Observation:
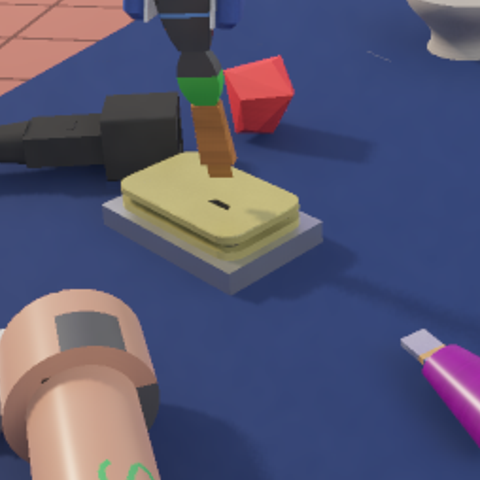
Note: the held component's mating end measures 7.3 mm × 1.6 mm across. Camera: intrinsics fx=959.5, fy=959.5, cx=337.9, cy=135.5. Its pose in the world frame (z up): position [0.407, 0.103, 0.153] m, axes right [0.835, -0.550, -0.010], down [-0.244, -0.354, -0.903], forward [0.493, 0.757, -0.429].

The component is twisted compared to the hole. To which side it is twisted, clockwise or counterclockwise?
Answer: Counterclockwise

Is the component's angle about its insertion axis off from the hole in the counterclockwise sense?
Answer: Yes.

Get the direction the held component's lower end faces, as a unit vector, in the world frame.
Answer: [0.16, 0.05, -0.99]

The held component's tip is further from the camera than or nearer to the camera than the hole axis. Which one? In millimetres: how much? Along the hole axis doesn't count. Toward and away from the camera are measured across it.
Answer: further, 0.8 mm

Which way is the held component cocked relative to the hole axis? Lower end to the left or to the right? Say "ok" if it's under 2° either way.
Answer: right

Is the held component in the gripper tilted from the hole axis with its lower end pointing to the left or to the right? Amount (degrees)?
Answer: right, 7°

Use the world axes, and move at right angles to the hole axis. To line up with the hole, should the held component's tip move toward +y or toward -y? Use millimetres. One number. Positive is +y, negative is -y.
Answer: -0.3

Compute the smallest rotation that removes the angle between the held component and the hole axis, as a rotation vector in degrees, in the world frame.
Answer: [-3, 9, 0]

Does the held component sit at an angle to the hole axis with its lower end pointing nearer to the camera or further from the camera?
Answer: further

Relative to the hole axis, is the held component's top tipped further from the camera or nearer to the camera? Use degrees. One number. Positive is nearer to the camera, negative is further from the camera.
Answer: 7

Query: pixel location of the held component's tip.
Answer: [221, 175]

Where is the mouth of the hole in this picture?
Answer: [220, 204]

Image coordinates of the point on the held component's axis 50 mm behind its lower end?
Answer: [188, 20]

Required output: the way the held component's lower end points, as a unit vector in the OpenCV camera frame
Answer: [0.11, 0.83, 0.54]

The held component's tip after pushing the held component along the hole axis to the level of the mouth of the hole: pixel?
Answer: [223, 202]

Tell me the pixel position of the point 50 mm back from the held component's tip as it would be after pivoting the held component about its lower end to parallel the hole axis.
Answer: [210, 10]
